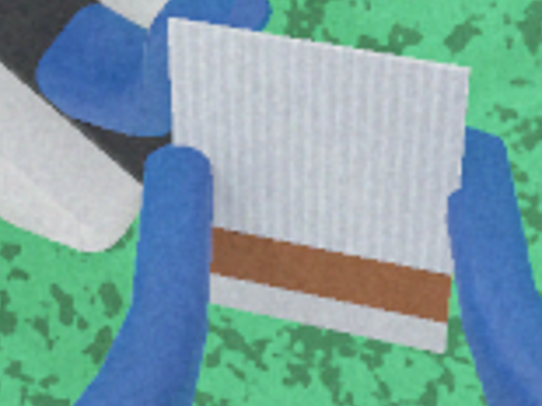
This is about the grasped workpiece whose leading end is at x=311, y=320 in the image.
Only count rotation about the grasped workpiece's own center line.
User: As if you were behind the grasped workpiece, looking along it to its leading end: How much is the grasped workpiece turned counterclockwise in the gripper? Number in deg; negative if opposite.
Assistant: -15.3
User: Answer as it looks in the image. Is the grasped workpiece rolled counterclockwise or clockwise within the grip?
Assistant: clockwise
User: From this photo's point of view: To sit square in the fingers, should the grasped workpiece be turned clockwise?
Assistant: no
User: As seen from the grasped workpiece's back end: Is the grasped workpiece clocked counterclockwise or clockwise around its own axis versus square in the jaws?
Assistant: clockwise
